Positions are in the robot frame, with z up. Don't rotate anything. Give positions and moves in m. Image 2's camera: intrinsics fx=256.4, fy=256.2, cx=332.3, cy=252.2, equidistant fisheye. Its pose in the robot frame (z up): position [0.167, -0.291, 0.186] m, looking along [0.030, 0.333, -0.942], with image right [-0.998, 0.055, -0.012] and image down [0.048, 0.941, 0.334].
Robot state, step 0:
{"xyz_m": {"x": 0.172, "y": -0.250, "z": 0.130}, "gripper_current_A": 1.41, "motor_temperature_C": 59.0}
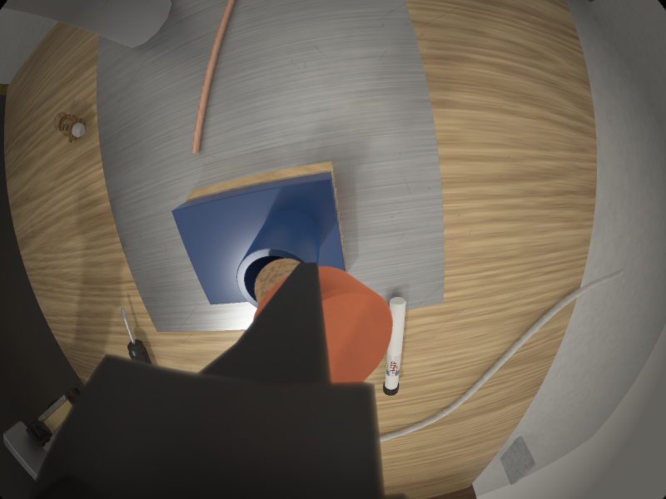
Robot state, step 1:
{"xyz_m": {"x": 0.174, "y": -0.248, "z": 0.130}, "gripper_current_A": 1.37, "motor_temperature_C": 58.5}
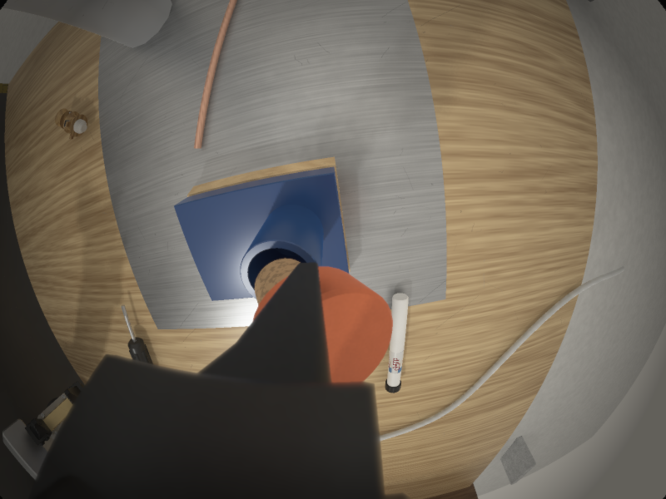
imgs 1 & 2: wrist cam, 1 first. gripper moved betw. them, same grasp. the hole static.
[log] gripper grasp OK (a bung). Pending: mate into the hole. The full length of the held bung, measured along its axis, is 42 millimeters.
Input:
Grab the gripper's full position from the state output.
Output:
{"x": 0.174, "y": -0.248, "z": 0.130}
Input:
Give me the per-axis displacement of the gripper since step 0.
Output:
{"x": 0.002, "y": 0.002, "z": 0.000}
